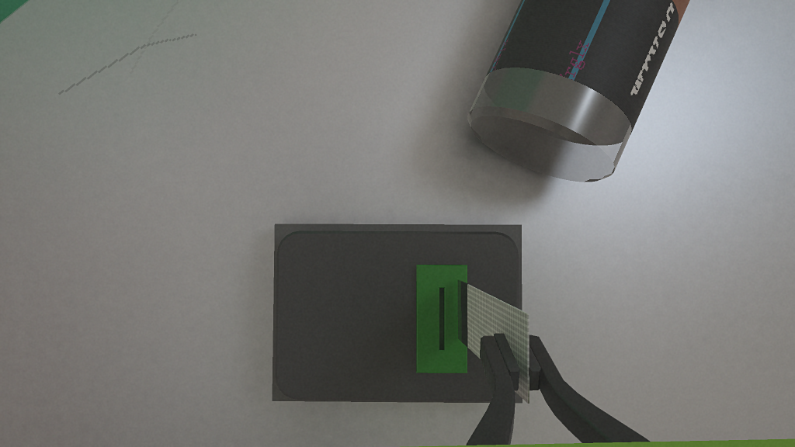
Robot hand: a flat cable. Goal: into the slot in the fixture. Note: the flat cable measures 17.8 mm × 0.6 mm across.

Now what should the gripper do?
Tilt the flat cable's rear end 8.9 degrees left and 3.5 degrees up in the image, pivoting on its tip. Move the flat cable 0.49 cm left and 0.32 cm down in the image. Then push it straight in.
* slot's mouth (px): (441, 319)
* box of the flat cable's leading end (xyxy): [457, 280, 459, 338]
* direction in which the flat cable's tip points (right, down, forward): [-0.14, -0.02, 0.99]
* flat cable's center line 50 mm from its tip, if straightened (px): (485, 340)
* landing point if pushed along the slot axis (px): (458, 308)
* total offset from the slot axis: 0.59 cm
